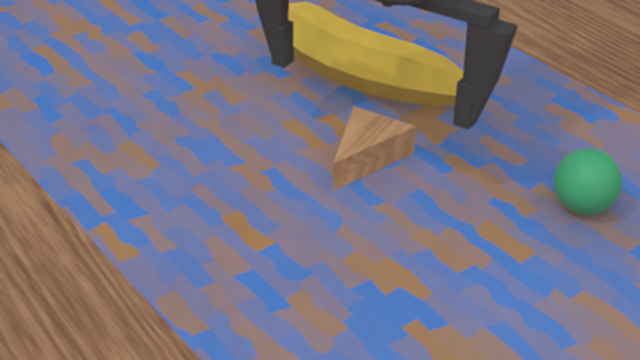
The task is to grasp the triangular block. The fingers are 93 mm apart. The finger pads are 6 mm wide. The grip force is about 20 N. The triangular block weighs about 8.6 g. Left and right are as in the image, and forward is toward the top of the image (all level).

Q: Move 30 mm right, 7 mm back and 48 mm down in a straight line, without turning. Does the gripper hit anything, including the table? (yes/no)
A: yes
